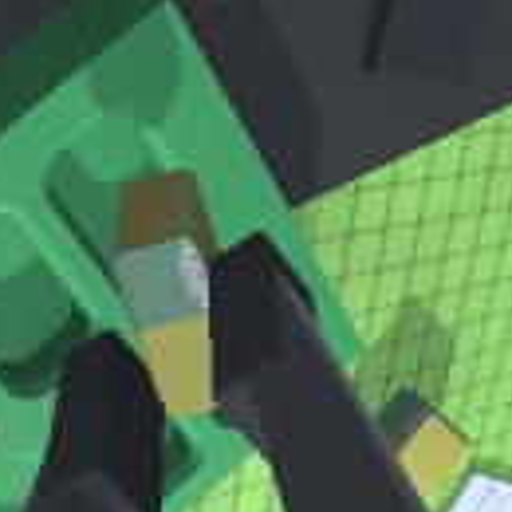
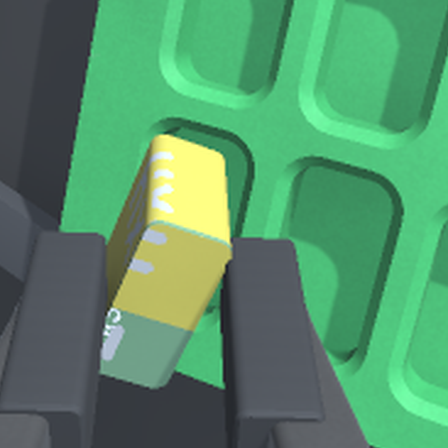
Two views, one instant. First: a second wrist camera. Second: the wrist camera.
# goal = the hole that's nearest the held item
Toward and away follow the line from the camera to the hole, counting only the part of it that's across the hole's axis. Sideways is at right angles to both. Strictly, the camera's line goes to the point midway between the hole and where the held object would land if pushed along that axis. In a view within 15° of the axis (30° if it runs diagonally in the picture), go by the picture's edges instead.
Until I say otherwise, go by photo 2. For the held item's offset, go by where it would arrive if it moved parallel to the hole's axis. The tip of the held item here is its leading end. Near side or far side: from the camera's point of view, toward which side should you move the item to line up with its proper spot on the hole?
Far side
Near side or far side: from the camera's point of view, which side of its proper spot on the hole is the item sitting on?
Near side
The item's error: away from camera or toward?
Toward the camera.
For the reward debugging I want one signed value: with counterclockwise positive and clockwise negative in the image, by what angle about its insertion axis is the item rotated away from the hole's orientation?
-13.4°
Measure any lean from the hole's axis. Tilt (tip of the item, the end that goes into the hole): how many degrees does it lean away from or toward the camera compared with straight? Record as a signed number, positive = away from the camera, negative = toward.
8.8°
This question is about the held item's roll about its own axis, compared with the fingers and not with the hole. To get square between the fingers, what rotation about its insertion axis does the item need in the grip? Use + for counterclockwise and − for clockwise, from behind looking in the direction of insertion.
19.3°
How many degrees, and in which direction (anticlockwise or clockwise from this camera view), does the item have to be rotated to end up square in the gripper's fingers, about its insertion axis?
19.3°, anticlockwise
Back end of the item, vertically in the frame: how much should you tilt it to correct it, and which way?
29.5°, up
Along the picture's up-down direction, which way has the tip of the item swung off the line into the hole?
Upward
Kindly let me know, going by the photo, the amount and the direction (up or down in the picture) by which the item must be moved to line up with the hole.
Down, 3.5 mm
